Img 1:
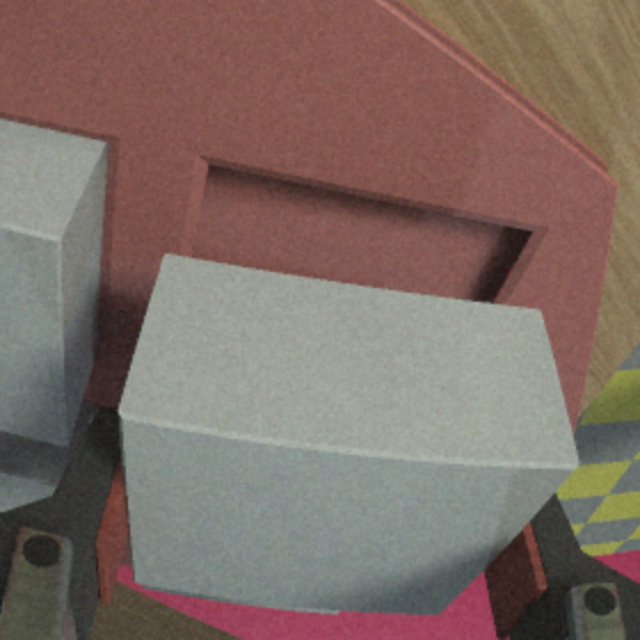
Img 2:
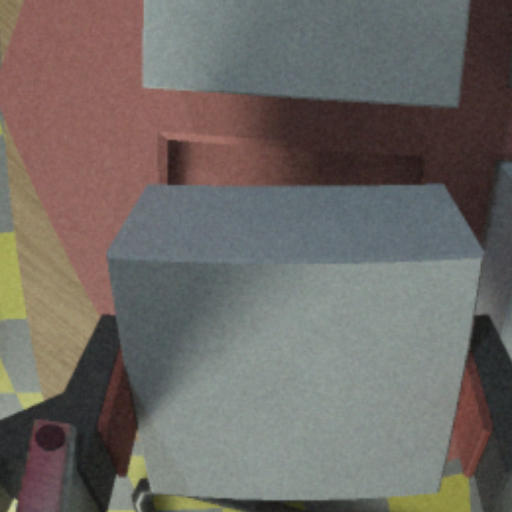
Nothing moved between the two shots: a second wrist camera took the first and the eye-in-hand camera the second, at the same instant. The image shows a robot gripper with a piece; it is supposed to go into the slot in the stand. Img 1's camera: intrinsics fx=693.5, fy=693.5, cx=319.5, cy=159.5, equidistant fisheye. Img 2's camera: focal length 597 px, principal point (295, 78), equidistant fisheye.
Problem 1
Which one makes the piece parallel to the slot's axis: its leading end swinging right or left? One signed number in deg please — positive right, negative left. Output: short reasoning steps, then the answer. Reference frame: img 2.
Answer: Leading end at (295, 309)
20 mm back along its center line: (295, 372)
If it were straight, that would be at (293, 372)
The difference has a component of 2.3 px right
At about 5.8 px/mm, that's 2.3 / 5.8 = 0.4 mm
Its rear end leans asin(0.4 / 20) = 1° that way, so its leading end points left
=> 1
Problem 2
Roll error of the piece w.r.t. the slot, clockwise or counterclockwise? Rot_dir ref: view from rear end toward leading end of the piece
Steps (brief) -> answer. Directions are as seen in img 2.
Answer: Across its leading end, its midline runs from (163, 305) to (427, 305)
Matched to the slot, that would run from (162, 299) to (426, 312)
So it's rolled about 4° counterclockwise
=> Counterclockwise
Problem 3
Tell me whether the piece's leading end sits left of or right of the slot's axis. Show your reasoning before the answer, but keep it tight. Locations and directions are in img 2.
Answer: Leading end at (295, 309), slot at (288, 265)
Gap along the axis ≈ 18.4 mm
Pushed straight in, it lands at (297, 264)
Its miss has a component of 8.2 px right
Scale that way ≈ 4.37 px/mm
Offset = 8.2 / 4.37 = 1.9 mm
=> Right
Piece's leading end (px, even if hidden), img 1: (324, 397)
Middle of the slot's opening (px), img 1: (335, 318)
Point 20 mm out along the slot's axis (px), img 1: (335, 405)
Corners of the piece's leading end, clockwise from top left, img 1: (169, 254), (535, 309), (430, 487), (162, 453)
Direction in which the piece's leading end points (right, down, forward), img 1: [0.03, -0.56, 0.83]
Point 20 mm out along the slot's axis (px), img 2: (285, 314)
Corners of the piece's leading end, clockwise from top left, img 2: (151, 185), (439, 185), (414, 400), (176, 400)
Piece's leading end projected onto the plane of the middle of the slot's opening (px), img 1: (325, 317)
